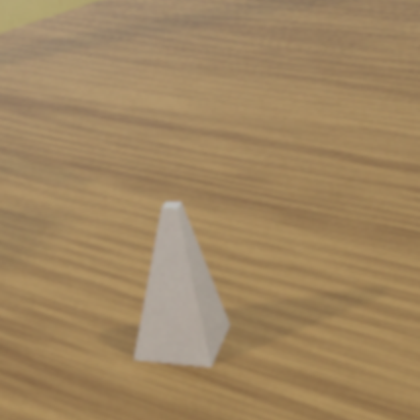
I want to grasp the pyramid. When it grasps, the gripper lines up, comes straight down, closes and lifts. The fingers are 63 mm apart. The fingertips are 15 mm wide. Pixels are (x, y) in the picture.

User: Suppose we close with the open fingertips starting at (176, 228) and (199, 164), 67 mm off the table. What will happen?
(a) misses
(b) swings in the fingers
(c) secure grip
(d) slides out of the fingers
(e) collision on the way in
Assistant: a
